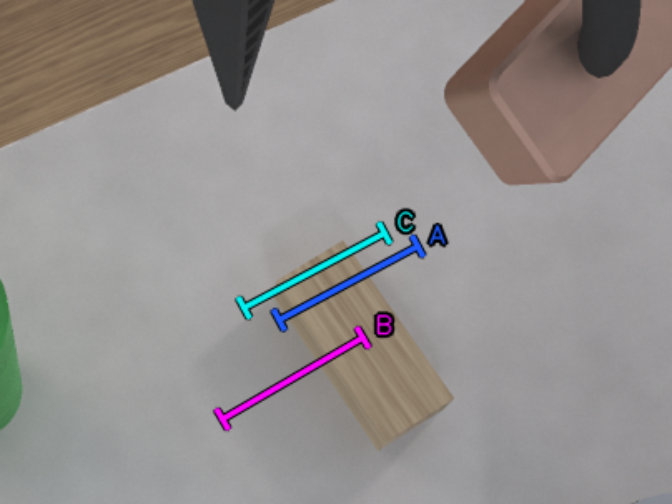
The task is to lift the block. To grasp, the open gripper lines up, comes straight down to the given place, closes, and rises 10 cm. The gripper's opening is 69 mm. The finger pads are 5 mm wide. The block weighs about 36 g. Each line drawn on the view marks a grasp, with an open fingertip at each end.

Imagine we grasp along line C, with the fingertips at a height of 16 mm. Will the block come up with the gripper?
Yes.
